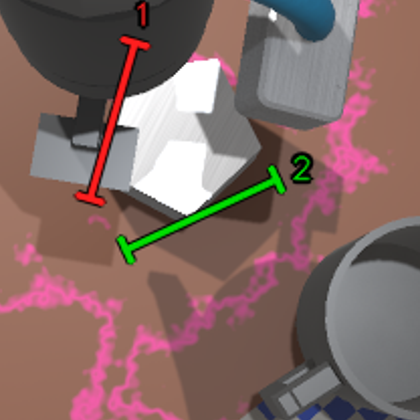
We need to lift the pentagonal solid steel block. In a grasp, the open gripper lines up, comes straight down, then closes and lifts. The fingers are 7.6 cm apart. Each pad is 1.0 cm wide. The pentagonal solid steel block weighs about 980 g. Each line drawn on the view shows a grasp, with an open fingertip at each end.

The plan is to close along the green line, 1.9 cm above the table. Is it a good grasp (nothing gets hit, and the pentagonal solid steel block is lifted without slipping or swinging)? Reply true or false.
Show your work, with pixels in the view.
Open fingertips: [126, 249] and [276, 179]
Way in: clear.
The fingers overlap it by 1.8 cm from their tips.
They meet a corner or a slope.
That's too steep for friction to hold.
Answer: false
